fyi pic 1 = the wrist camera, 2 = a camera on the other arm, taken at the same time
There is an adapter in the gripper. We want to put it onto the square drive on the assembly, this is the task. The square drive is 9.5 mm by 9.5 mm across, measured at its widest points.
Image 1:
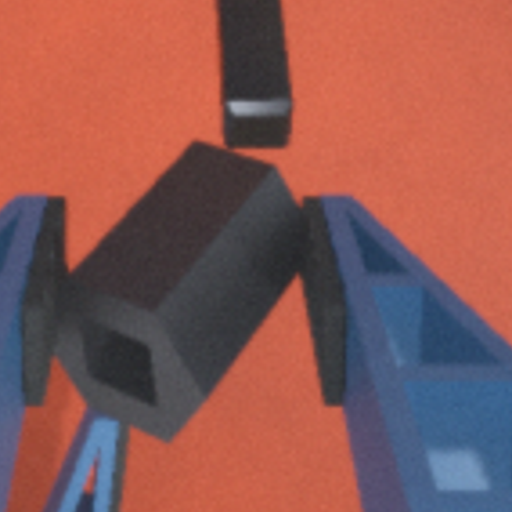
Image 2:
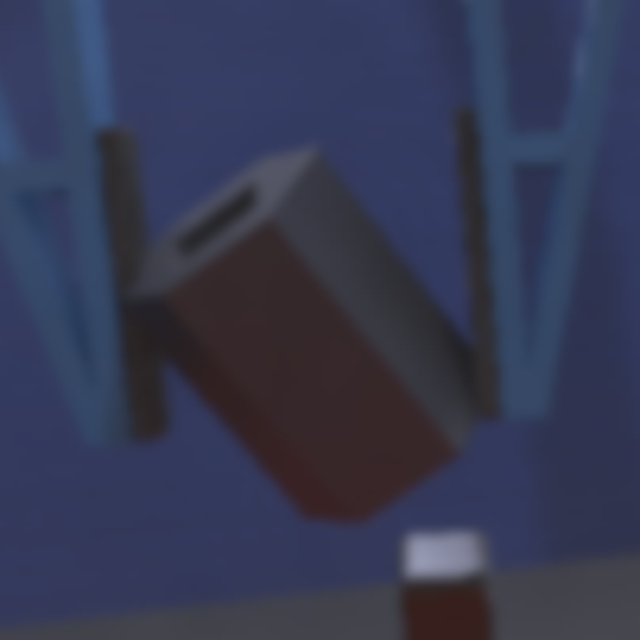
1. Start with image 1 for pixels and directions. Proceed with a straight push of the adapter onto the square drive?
Not yet. Swing the adapter's back end 32° right and 12° away from the camera, pivoting on its leading end. Turn it 8° clockwise, as seen from its back end. Move the adapter 3.3 mm right and 0.7 mm toward the camera. Then slide it straight on.
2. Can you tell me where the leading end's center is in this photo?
(240, 213)
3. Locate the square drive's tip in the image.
(258, 131)
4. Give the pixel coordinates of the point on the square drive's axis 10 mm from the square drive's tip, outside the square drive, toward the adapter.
(263, 189)
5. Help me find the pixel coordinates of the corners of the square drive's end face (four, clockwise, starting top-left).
(230, 112), (288, 111), (285, 150), (229, 151)
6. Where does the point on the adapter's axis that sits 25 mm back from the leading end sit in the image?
(134, 342)
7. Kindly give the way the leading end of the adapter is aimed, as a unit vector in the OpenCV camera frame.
[0.53, -0.44, 0.73]
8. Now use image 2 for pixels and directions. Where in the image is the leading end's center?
(402, 452)
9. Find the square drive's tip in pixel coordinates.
(443, 554)
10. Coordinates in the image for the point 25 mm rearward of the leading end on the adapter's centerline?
(237, 252)
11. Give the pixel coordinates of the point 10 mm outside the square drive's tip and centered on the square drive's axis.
(437, 472)
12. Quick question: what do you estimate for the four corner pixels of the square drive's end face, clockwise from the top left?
(403, 534), (479, 530), (483, 574), (405, 578)
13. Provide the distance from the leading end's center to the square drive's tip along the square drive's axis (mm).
13.1 mm
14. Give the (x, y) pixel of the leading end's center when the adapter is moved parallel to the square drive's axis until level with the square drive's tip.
(412, 561)
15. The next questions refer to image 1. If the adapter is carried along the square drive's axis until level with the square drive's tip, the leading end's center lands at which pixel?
(235, 136)
